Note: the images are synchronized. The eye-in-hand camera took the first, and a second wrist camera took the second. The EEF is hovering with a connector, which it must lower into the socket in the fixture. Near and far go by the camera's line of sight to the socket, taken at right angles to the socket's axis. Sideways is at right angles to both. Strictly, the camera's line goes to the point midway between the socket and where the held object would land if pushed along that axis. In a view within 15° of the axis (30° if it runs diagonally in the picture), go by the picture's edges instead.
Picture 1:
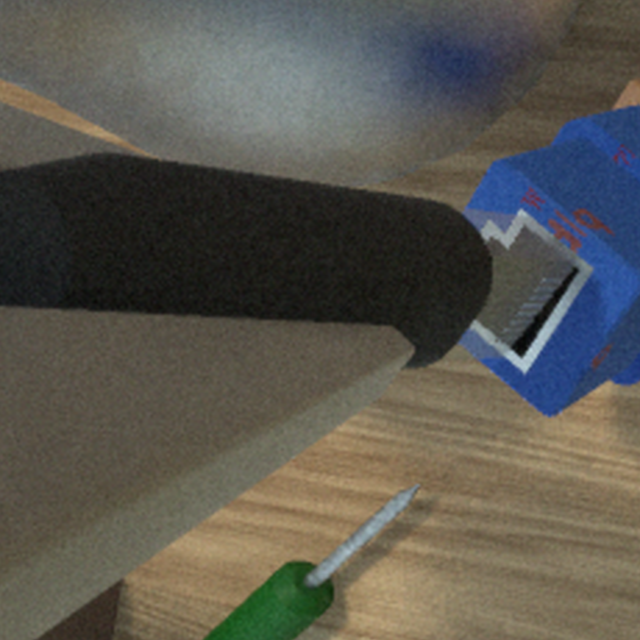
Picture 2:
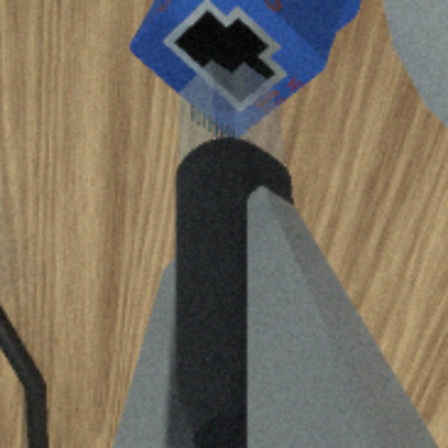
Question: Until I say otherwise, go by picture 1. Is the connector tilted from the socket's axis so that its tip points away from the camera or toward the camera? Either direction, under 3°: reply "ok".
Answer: away

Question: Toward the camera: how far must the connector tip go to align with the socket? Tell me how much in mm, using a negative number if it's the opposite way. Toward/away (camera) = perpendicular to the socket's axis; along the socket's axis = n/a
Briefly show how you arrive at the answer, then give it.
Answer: Picture 1: tip at [517, 287], socket at [523, 292]
Picture 2: tip at [229, 98], socket at [224, 57]
Let g be the gap along the axis, d the offset away from picture 1's camera, and s the offset downward in picture 1
s ≈ -0.7 mm
In picture 1 it looks 0.2 mm out along the axis: 0.59 g + 0.81 d = 0.2
In picture 2 it looks 4.5 mm out along the axis: 0.57 g - 0.62 d + 0.54 s = 4.5
Solving: g = 4.9 mm, d = -3.3 mm
Final answer: -3.3

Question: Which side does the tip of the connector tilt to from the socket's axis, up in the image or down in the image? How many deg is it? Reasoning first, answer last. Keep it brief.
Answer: Tip at [517, 287]
50 mm back along its center line: [31, 272]
If it were straight, that would be at [16, 513]
The difference has a component of 212.1 px up in the image
At about 18.86 px/mm, that's 212.1 / 18.86 = 11.2 mm
Its tail end leans asin(11.2 / 50) = 13° that way, so its tip points down in the image
Final answer: 13° down
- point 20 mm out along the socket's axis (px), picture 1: [391, 353]
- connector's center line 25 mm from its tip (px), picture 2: [236, 237]
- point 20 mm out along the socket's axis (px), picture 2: [184, 148]
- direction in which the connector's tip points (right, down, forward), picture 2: [-0.01, -0.74, 0.67]
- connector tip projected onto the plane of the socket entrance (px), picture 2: [238, 77]
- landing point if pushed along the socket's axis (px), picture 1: [545, 274]
